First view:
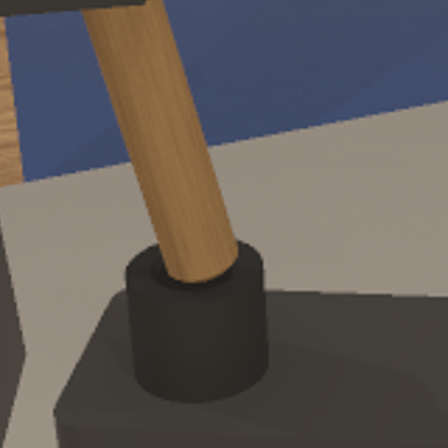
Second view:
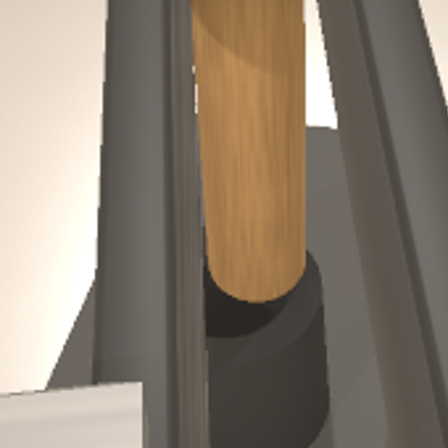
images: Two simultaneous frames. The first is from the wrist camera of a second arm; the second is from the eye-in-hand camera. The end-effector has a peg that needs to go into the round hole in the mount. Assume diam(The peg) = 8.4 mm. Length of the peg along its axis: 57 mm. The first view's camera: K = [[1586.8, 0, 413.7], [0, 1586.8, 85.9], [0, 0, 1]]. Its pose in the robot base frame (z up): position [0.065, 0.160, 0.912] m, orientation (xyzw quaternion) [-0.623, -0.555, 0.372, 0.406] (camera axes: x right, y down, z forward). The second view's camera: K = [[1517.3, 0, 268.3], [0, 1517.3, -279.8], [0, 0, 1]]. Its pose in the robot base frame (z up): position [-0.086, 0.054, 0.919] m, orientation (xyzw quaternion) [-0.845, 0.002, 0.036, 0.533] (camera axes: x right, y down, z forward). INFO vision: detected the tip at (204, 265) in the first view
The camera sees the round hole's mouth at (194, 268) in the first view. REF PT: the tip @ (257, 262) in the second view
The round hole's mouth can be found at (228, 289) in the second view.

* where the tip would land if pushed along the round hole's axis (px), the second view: (258, 277)
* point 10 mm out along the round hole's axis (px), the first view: (188, 191)
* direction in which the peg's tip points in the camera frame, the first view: [0.20, 0.87, 0.45]
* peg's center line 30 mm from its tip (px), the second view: (248, 25)
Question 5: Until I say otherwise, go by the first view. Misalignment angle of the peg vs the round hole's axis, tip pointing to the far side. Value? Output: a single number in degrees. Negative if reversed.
2
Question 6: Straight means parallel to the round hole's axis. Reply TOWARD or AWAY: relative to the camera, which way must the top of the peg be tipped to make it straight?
AWAY
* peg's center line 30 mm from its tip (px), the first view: (131, 34)
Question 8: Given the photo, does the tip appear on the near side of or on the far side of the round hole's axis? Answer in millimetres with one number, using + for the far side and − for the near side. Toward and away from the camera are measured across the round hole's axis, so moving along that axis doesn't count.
-2.6
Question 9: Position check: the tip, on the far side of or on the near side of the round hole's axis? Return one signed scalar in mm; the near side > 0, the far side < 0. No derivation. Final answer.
2.6
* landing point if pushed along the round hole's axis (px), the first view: (205, 278)
